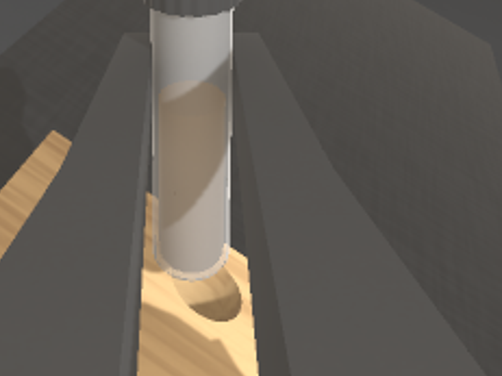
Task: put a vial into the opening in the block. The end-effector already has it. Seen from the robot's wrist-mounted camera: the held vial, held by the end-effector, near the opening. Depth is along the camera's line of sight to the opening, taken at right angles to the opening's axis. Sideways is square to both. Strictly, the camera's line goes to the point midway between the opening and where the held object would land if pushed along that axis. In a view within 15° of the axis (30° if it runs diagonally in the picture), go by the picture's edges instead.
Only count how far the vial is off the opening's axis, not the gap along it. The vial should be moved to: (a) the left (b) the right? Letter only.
b
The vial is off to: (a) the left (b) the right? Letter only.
a
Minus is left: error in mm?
-5 mm
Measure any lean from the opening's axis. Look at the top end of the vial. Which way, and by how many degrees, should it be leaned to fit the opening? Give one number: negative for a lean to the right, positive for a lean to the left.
-26°
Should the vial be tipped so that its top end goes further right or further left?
right
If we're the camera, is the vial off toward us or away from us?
toward us
